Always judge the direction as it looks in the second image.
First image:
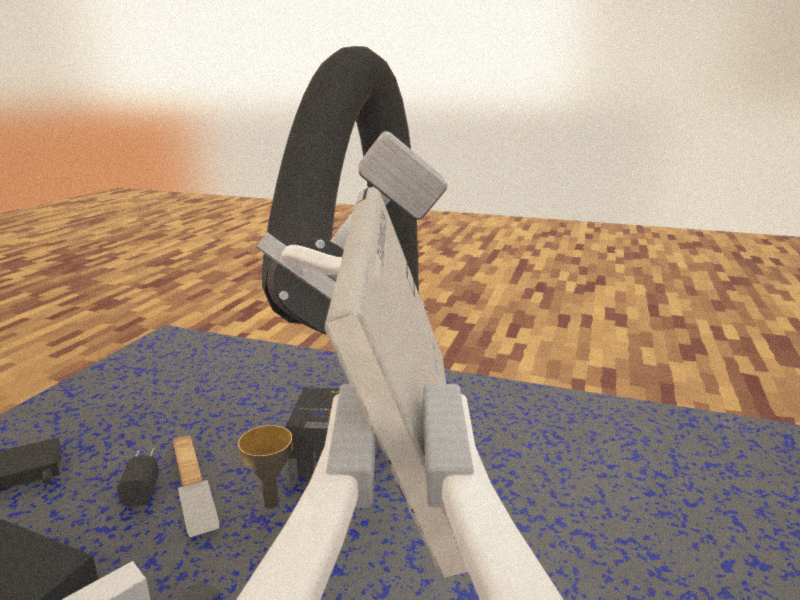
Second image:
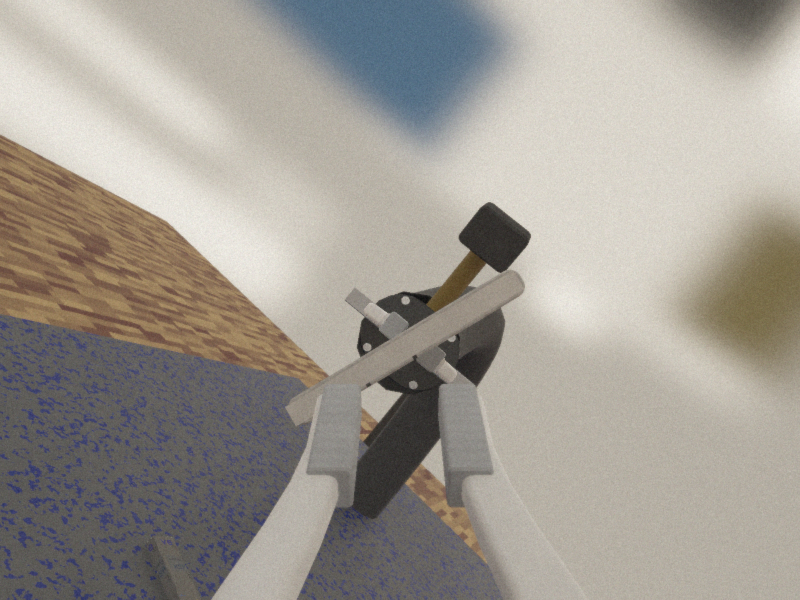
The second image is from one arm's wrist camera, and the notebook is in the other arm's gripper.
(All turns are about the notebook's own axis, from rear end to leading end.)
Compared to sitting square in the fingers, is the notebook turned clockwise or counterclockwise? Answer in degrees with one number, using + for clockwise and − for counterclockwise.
+20

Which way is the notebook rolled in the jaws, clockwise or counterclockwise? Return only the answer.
Clockwise
